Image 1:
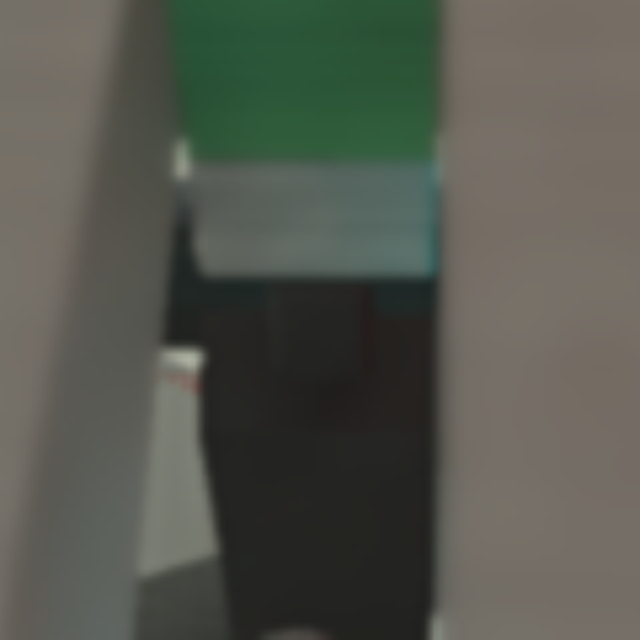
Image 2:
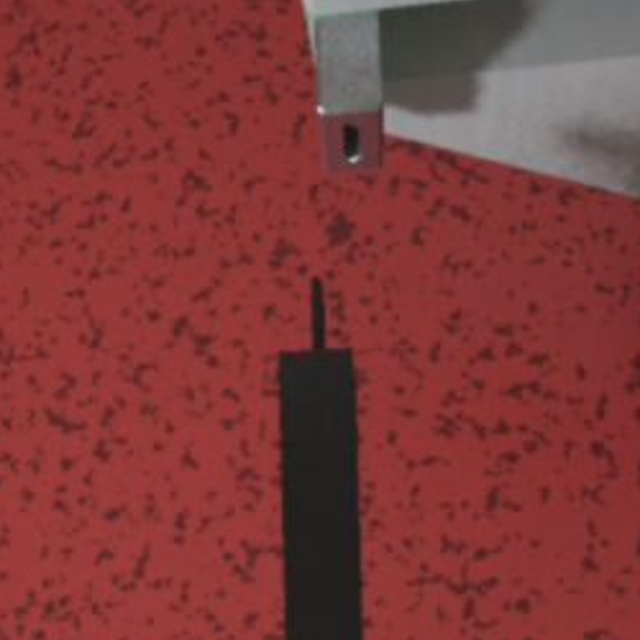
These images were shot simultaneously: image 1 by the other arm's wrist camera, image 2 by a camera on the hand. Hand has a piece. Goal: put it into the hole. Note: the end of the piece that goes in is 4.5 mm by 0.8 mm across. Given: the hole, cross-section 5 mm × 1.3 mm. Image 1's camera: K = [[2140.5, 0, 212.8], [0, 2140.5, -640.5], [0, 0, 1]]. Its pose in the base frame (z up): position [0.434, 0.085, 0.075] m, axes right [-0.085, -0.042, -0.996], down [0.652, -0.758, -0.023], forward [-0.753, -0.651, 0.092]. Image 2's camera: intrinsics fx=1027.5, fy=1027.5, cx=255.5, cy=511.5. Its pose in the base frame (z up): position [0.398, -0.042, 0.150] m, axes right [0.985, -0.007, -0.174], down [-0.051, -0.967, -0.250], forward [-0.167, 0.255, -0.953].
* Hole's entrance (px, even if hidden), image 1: (315, 214)
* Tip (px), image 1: (319, 292)
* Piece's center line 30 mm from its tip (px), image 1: (331, 566)
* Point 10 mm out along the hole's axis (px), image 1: (321, 336)
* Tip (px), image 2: (317, 288)
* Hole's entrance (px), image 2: (352, 143)
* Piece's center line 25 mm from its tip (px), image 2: (325, 608)
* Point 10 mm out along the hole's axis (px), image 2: (356, 256)
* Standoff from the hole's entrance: 12.5 mm
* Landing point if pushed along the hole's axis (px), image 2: (314, 145)
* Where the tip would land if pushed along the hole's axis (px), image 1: (313, 140)
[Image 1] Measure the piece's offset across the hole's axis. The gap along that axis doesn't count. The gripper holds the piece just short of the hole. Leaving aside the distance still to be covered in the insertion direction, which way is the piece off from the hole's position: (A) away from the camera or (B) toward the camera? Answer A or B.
A
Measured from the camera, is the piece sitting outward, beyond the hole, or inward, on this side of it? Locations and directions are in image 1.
Outward
